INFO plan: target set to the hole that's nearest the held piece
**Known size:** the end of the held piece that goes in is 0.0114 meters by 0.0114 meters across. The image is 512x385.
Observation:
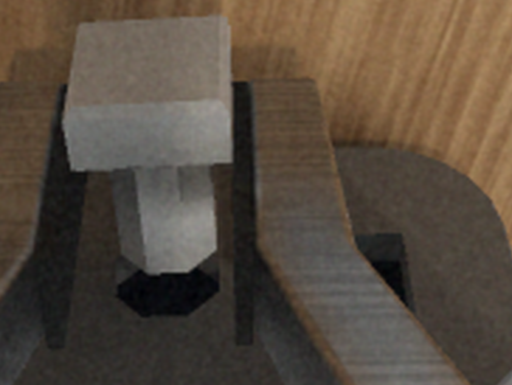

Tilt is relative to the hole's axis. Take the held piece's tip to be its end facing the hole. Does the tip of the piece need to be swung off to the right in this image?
No.
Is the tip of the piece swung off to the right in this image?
Yes.
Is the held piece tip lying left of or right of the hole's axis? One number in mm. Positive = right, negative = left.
0.6
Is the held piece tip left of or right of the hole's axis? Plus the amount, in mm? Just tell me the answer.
0.6 mm right
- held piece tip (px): (169, 237)
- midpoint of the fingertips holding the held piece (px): (158, 122)
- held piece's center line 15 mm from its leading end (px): (158, 144)
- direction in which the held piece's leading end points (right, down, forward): [0.05, 0.82, 0.57]
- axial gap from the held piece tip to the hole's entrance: 3.3 mm
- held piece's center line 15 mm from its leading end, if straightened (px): (164, 144)
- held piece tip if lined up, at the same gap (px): (165, 255)
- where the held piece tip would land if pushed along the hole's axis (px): (170, 257)
